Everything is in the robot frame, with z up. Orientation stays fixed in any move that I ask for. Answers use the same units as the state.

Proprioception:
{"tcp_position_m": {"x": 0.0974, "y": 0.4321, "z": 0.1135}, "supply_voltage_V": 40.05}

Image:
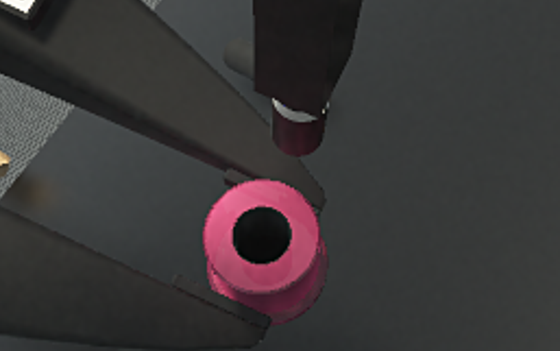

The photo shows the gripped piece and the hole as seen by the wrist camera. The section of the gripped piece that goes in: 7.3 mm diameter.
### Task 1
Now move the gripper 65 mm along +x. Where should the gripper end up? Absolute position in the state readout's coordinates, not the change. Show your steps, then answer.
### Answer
Now at {"x": 0.0974, "y": 0.4321, "z": 0.1135}
Move by {"x": 0.0650, "y": 0.0000, "z": 0.0000}
x: 0.0974 + 0.0650 = 0.1624
y: 0.4321 + 0.0000 = 0.4321
z: 0.1135 + 0.0000 = 0.1135
Answer: {"x": 0.1624, "y": 0.4321, "z": 0.1135}
